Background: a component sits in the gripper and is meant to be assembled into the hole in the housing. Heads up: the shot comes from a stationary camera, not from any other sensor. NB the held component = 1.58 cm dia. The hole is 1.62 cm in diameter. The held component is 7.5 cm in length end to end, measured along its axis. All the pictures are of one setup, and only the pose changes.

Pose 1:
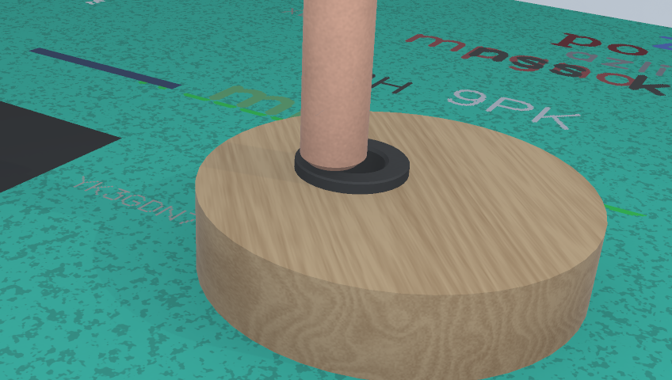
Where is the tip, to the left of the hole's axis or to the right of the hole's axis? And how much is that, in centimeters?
0.5 cm left
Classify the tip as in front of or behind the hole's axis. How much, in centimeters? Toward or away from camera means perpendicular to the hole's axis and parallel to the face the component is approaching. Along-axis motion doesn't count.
0.4 cm in front

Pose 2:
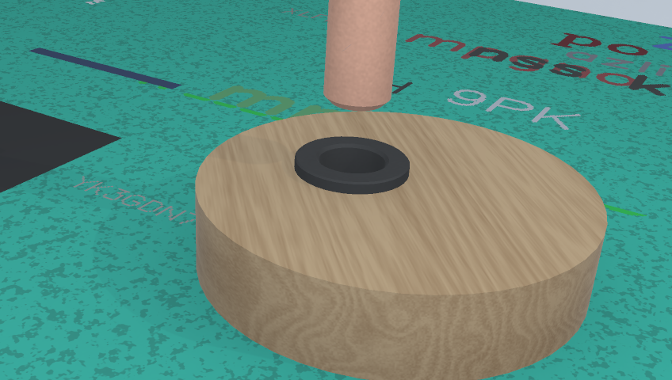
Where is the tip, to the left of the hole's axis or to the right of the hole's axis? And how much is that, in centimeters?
0.0 cm
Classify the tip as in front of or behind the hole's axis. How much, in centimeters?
0.0 cm

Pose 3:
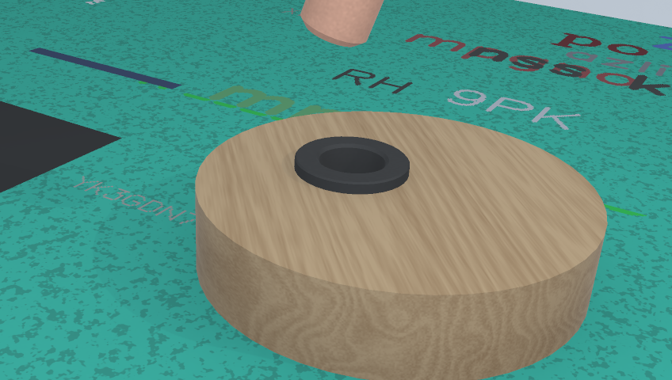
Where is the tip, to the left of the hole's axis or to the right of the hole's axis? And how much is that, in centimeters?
0.7 cm left
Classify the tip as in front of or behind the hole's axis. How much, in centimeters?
0.3 cm in front
